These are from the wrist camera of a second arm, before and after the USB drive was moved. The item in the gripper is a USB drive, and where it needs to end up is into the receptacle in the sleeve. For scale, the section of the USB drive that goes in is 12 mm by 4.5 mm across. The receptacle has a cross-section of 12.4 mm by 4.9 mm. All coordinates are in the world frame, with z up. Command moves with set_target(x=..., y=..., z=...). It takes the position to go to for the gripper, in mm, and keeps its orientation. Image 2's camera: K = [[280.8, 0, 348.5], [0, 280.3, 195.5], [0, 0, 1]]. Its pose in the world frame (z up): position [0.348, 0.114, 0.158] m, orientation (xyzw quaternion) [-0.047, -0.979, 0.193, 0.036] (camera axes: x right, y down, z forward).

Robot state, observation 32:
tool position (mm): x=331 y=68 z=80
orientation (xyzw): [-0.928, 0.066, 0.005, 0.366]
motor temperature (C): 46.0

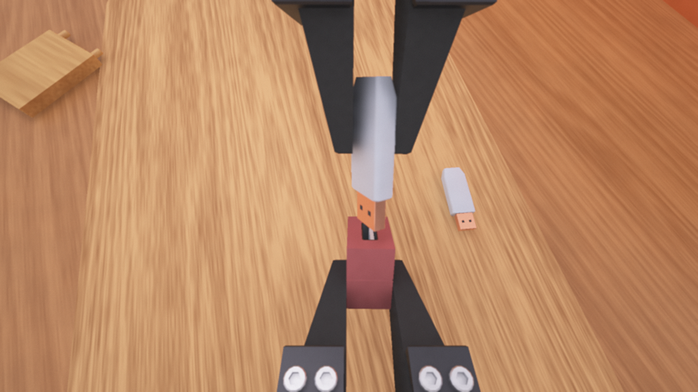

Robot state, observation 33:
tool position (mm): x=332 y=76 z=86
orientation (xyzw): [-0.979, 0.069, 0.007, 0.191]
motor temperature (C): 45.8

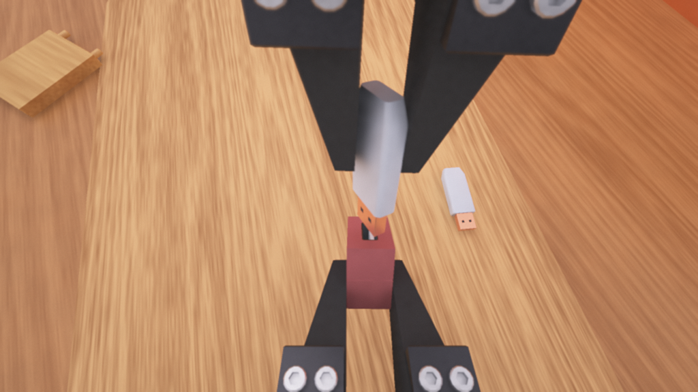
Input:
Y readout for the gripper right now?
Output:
76 mm
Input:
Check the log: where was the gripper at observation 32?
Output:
x=331 y=68 z=80
